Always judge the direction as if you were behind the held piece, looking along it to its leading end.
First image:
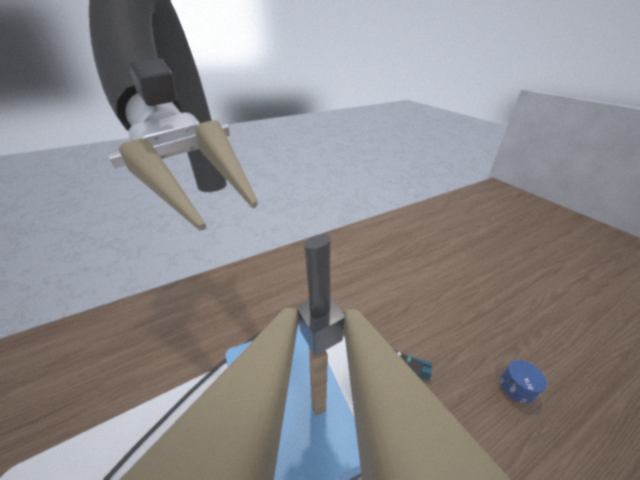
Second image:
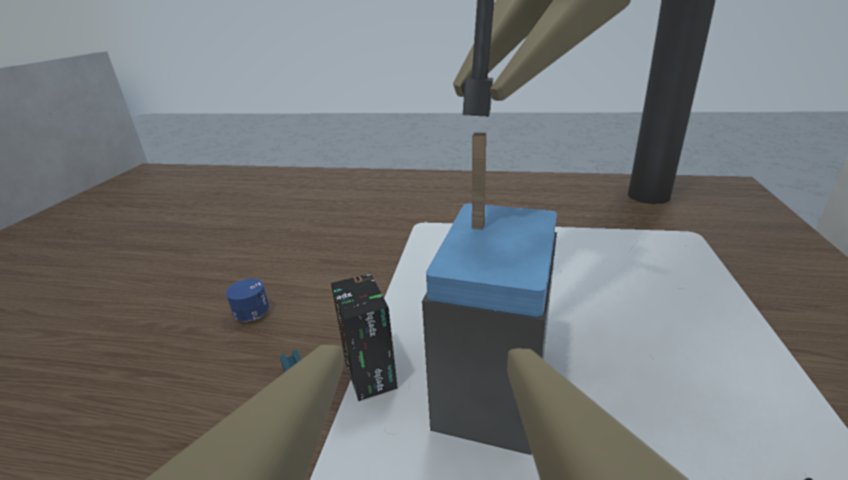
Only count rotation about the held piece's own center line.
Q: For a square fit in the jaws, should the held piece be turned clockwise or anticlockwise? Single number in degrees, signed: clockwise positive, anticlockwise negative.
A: 31
